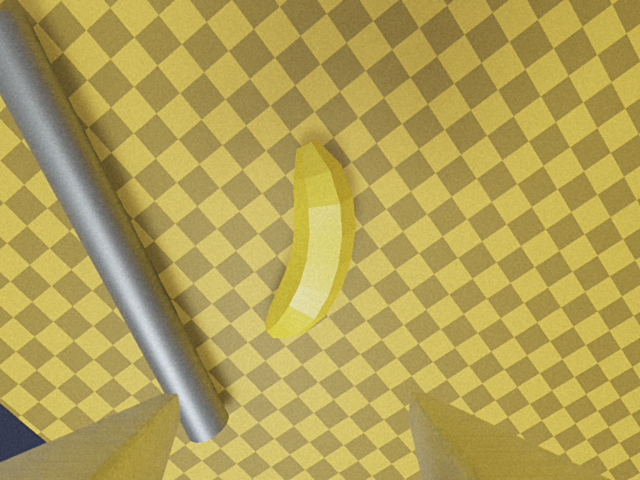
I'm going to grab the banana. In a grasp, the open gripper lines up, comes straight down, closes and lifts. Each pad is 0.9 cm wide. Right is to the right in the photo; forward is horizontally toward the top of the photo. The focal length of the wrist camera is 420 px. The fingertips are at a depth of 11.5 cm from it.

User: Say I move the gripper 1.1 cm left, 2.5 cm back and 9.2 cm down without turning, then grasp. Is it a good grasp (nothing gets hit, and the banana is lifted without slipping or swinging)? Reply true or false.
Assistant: false

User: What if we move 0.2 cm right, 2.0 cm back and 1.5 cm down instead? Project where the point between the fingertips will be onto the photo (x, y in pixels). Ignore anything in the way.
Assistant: (304, 427)

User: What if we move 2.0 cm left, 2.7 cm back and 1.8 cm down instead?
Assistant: (239, 439)

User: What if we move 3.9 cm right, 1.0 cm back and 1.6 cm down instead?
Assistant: (418, 398)

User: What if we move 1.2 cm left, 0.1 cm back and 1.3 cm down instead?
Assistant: (257, 381)

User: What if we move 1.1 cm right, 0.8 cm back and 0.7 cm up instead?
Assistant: (335, 450)

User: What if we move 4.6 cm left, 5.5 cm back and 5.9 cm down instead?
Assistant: (198, 424)
